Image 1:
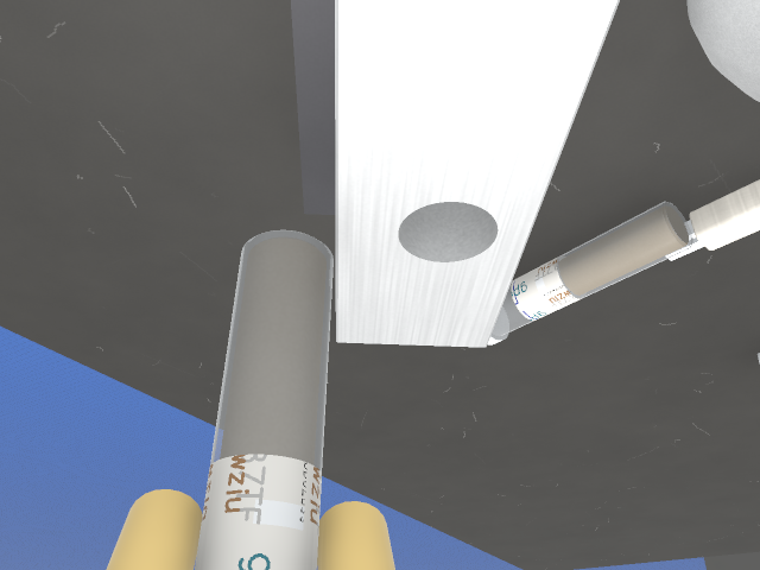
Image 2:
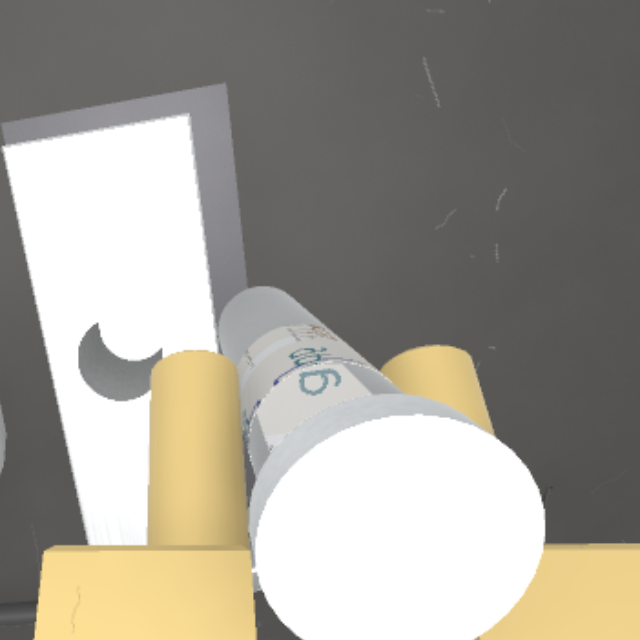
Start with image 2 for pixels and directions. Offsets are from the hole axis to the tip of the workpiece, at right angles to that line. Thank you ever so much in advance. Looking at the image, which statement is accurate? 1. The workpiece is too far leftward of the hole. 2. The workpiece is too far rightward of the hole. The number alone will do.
2
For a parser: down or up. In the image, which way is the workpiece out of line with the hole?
up
